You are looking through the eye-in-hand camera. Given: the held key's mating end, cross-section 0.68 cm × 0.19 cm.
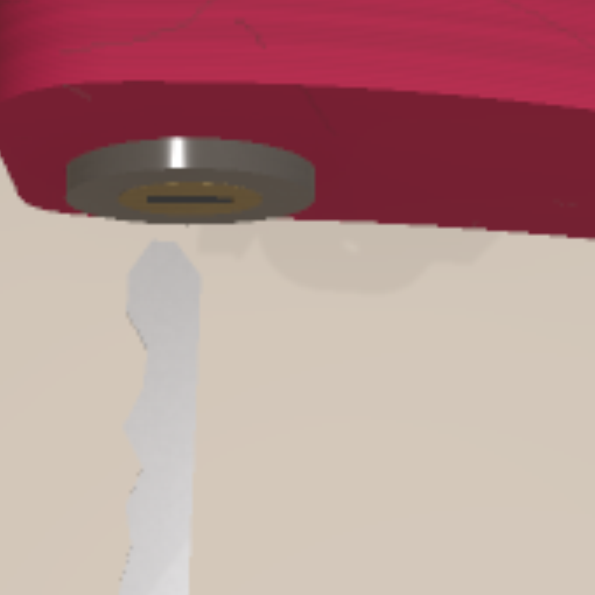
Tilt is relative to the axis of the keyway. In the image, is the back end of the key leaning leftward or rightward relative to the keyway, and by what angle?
Leftward, 2°
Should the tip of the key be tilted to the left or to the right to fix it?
The tip should be tilted to the left.
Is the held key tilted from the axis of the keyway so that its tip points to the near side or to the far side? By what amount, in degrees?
3° to the near side
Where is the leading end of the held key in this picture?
(163, 242)
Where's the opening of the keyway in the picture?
(190, 199)
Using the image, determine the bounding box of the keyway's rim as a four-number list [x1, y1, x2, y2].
[147, 195, 233, 203]
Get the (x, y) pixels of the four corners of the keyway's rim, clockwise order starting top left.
(147, 195), (233, 196), (231, 203), (147, 202)
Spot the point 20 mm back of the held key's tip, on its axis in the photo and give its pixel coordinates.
(155, 462)
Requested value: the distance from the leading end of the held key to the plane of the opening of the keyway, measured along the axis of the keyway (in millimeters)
3.8
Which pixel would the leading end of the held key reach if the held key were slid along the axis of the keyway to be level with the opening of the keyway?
(163, 202)
